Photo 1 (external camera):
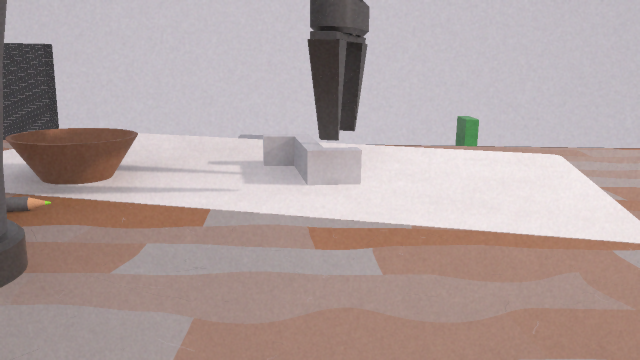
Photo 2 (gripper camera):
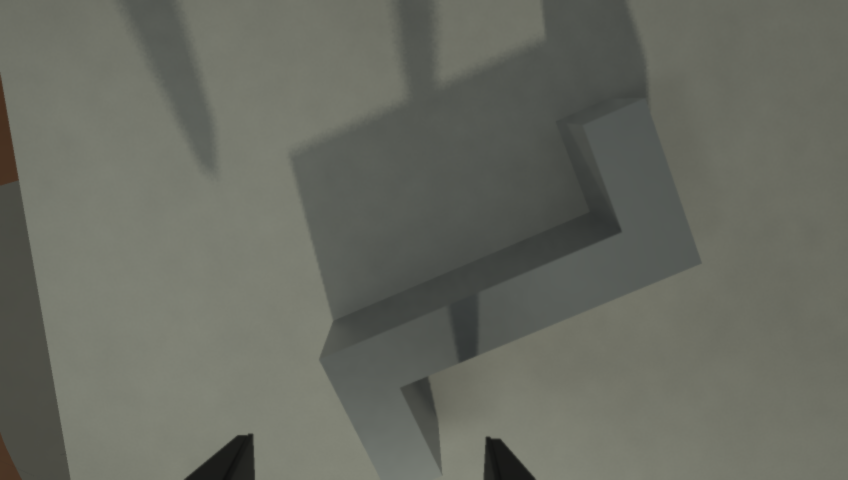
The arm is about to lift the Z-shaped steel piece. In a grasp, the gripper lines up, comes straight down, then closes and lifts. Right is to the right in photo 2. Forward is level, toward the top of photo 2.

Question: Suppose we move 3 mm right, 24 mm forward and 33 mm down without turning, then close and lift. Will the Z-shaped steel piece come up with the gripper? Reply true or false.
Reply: false

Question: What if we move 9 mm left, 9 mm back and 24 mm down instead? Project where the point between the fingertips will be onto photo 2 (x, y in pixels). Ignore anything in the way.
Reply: [348, 442]

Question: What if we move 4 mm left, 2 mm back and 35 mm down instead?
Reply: [366, 403]
